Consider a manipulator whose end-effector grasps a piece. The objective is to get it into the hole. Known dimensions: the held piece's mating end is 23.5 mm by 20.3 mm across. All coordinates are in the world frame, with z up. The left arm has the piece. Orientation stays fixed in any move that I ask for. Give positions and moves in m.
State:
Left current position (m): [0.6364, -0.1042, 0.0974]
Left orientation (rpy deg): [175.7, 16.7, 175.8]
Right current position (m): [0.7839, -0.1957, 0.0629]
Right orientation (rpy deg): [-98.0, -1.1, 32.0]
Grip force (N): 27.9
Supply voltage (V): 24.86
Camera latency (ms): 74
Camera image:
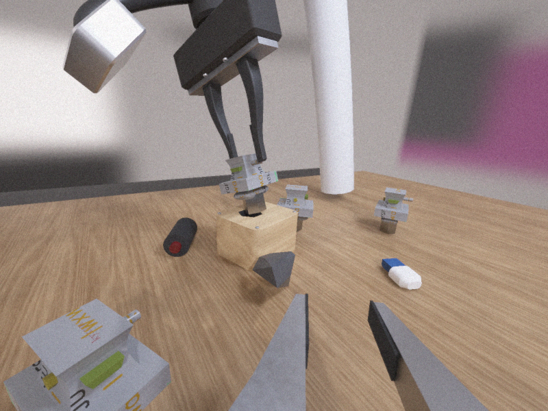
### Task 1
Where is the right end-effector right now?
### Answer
[0.7839, -0.1957, 0.0629]
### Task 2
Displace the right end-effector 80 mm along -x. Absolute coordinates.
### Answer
[0.7039, -0.1957, 0.0629]
